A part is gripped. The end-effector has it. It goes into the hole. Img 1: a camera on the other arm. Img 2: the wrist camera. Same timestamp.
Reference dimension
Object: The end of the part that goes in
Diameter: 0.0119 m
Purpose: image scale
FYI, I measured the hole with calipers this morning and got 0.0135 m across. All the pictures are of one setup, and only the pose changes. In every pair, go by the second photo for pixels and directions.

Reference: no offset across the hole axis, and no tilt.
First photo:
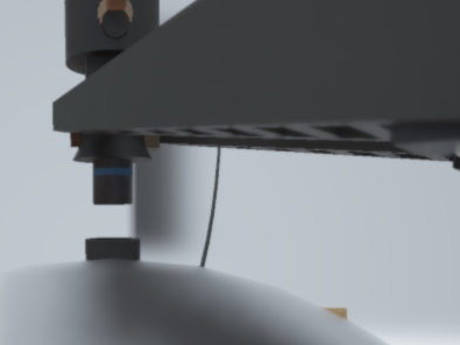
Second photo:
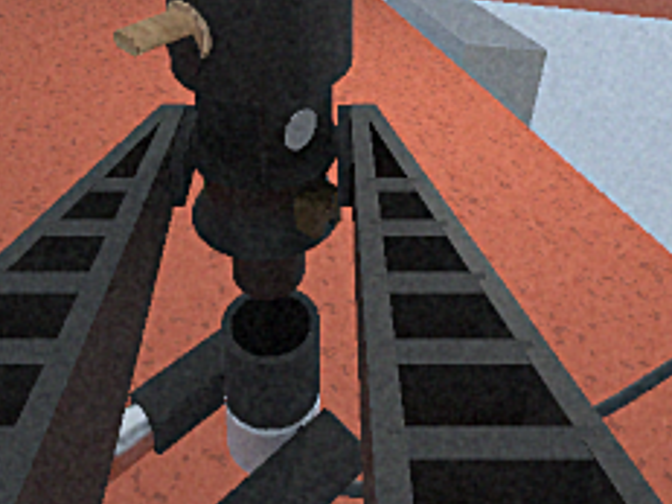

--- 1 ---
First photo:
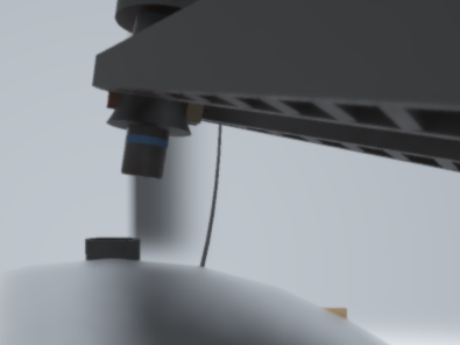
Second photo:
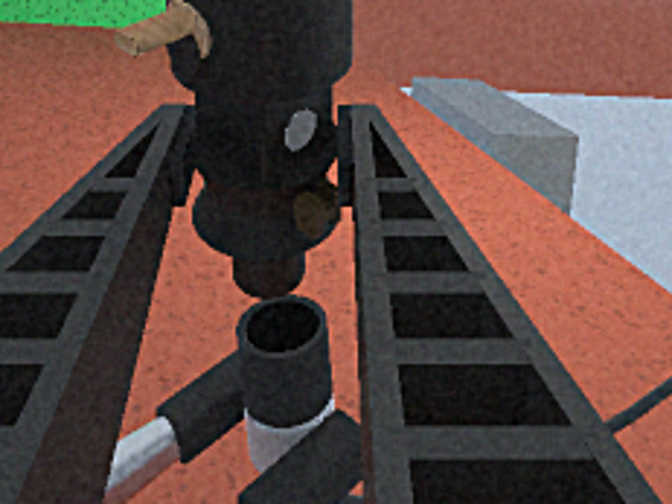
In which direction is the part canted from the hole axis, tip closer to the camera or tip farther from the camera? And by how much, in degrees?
8 degrees farther
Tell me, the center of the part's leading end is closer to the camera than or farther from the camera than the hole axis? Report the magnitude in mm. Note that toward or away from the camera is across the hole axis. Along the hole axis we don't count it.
10.8 mm closer
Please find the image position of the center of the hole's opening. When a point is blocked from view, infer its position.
(281, 324)

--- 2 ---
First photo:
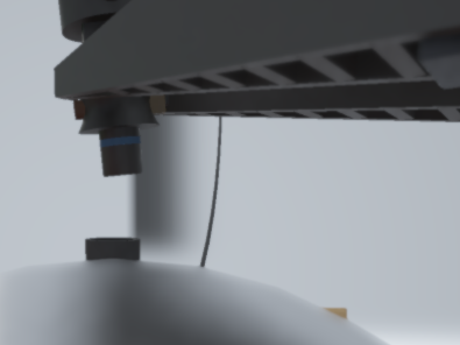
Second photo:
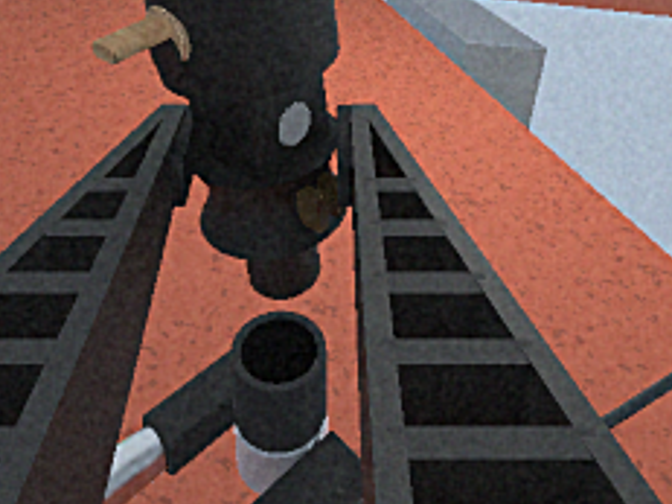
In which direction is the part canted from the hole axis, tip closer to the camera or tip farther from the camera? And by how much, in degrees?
2 degrees closer
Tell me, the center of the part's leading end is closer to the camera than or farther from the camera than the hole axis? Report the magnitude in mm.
2.8 mm closer
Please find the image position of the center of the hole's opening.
(278, 348)
